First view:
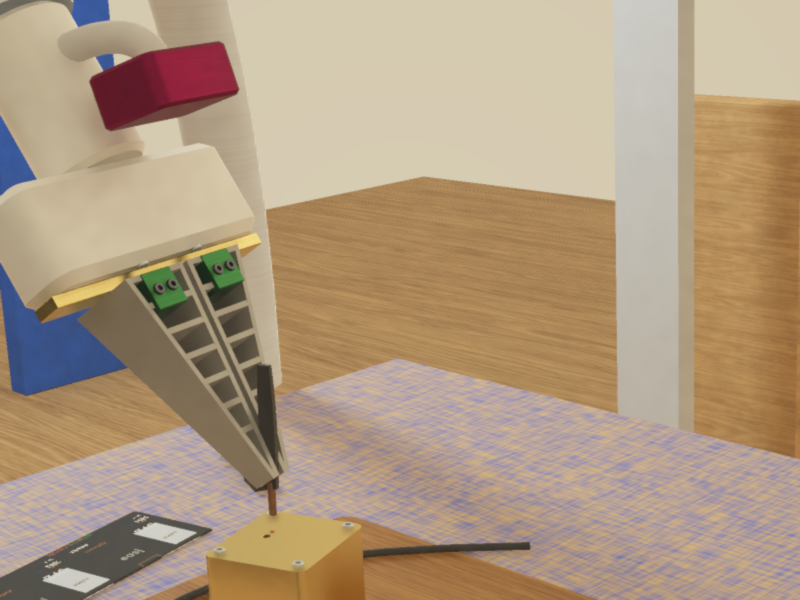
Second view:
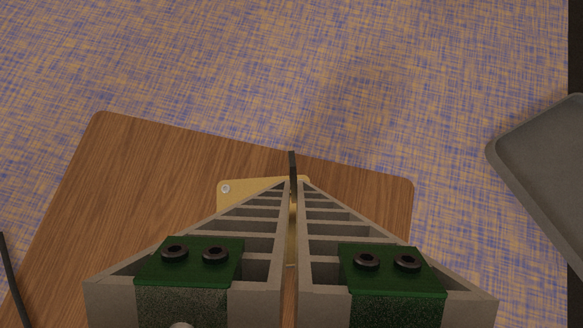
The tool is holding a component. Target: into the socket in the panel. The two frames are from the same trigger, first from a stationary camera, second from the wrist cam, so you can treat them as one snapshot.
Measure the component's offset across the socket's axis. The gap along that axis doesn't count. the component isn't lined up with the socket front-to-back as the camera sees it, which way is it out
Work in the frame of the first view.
forward, toward the camera
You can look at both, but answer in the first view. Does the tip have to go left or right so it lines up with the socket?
Left
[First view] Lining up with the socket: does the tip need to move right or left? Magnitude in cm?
Left, 0.4 cm
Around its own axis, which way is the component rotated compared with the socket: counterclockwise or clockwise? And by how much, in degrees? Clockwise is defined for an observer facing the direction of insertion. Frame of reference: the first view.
Can't tell exactly from this view: probably between 9 degrees clockwise and 29 degrees counterclockwise. A closer look or another angle would help.
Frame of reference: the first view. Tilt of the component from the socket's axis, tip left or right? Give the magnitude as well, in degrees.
Left, 1 degree
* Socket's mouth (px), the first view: [266, 536]
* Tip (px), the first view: [273, 515]
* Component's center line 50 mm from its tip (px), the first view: [266, 402]
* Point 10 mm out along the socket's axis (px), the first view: [264, 515]
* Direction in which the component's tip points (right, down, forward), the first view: [0.04, 0.97, 0.23]
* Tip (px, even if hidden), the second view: [293, 200]
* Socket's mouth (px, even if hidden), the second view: [265, 237]
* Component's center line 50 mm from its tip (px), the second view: [292, 173]
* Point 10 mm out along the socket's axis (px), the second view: [263, 235]
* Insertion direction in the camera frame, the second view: [0.00, 0.32, 0.95]
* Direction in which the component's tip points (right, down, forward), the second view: [0.02, 0.32, 0.95]
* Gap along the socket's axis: 1.9 cm
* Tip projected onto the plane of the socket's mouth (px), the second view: [293, 207]
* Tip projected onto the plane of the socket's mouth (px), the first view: [276, 556]
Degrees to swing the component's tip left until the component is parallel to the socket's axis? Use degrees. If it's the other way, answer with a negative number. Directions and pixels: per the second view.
+1
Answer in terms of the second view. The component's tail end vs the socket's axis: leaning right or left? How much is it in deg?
Left, 1 degree
